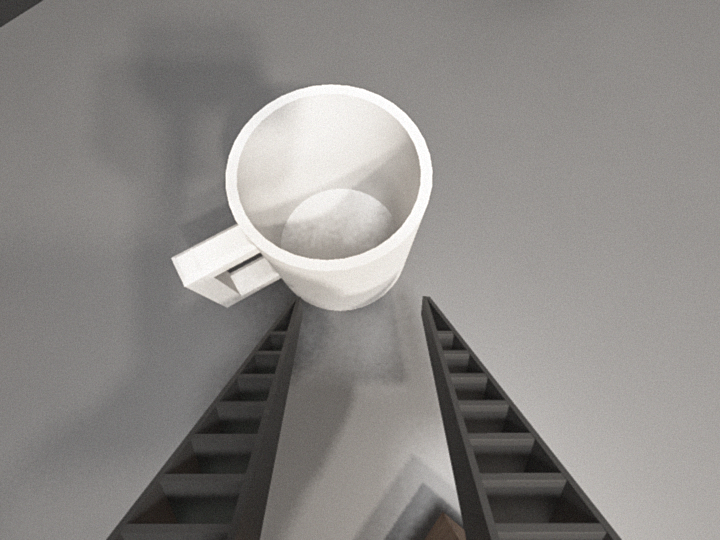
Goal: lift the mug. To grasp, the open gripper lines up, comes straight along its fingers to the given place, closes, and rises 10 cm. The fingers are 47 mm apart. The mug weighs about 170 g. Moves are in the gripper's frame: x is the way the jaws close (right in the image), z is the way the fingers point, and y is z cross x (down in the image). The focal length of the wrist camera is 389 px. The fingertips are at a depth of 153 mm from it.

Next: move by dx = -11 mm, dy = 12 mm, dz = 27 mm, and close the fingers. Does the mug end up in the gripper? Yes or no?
No

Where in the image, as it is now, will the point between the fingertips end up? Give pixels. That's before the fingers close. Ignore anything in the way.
(338, 293)
